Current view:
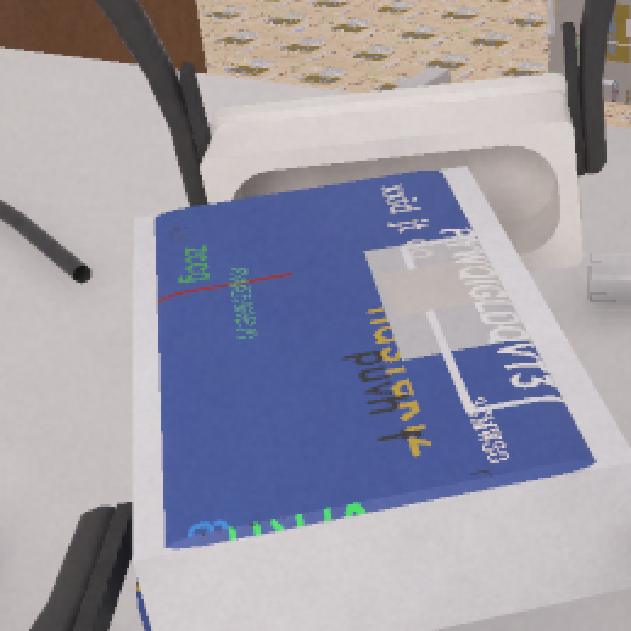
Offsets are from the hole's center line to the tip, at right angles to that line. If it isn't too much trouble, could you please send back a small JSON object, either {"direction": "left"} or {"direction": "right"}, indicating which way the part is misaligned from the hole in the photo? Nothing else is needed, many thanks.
{"direction": "left"}
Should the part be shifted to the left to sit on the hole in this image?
No
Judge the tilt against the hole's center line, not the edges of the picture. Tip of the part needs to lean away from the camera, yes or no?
No
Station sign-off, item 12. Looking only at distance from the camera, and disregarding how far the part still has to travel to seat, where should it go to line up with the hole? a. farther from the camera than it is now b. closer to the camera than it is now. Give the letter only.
b
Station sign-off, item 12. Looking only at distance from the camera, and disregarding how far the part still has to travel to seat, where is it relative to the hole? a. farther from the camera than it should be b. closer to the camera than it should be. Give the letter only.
a
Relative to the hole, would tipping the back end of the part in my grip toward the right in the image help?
No
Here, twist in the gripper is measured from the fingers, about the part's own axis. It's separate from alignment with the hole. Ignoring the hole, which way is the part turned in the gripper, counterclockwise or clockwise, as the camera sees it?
It's turned counterclockwise in the gripper.
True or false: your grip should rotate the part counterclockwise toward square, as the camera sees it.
False
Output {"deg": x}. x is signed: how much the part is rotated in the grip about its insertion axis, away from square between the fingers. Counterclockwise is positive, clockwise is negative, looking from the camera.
{"deg": 5}
